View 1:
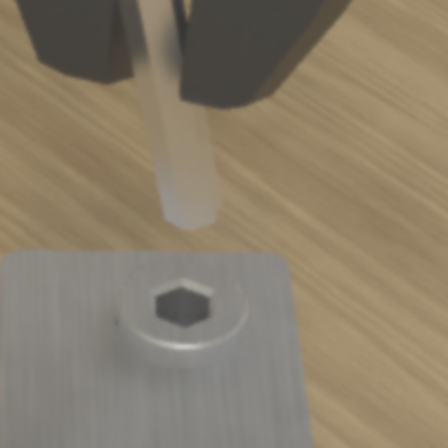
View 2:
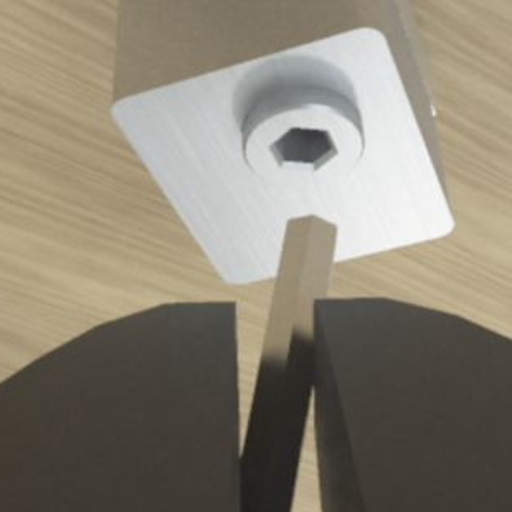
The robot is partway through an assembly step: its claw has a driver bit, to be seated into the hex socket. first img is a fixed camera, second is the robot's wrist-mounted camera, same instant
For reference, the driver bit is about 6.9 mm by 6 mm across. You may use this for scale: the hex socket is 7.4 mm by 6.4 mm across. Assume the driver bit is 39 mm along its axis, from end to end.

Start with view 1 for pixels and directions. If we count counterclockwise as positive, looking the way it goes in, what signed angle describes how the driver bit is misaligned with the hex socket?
-19°
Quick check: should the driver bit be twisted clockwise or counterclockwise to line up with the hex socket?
counterclockwise
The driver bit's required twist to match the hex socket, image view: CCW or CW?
CCW
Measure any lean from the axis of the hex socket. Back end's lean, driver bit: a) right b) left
b
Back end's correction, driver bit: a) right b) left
a
